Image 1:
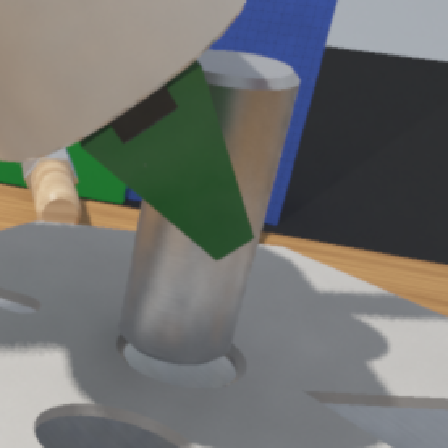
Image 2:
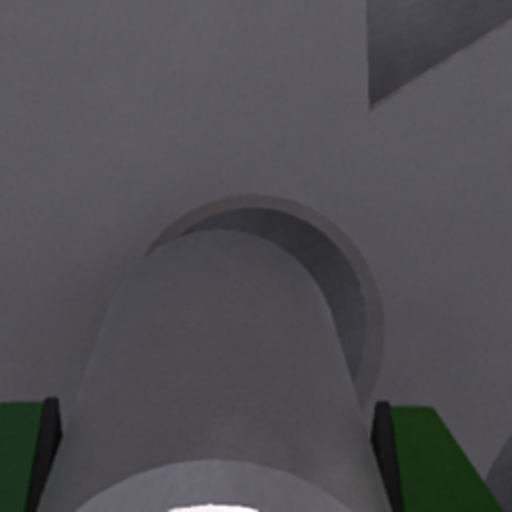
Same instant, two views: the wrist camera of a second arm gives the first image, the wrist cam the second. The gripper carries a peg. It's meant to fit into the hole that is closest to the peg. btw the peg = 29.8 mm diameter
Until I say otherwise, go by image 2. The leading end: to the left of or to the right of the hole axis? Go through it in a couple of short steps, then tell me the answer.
Leading end at [218, 348], hole at [252, 331]
Gap along the axis ≈ 1.5 mm
Pushed straight in, it lands at [218, 344]
Its miss has a component of 34.4 px left
Scale that way ≈ 7.82 px/mm
Offset = 34.4 / 7.82 = 4.4 mm
So: left

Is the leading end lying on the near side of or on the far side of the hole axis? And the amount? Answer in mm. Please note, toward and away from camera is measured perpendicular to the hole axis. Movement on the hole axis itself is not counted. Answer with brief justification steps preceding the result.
Image 2: leading end at [218, 348], hole at [252, 331]
Image 1: leading end at [172, 339], hole at [181, 353]
Let g be the gap along the axis, d the offset away from image 2's camera, and s the offset to the right in image 2
s ≈ -4.4 mm
In image 2 it looks 1.6 mm out along the axis: 0.28 g + 0.96 d + 0.05 s = 1.6
In image 1 it looks 3.1 mm out along the axis: 0.88 g - 0.17 d - 0.45 s = 3.1
Solving: g = 1.6 mm, d = 1.4 mm
So: far side, 1.4 mm
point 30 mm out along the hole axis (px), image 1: [204, 250]
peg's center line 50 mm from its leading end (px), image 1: [212, 161]
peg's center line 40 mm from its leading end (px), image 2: [215, 489]
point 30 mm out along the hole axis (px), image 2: [259, 422]
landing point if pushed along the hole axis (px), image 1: [171, 344]

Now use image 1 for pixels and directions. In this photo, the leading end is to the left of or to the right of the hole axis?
left
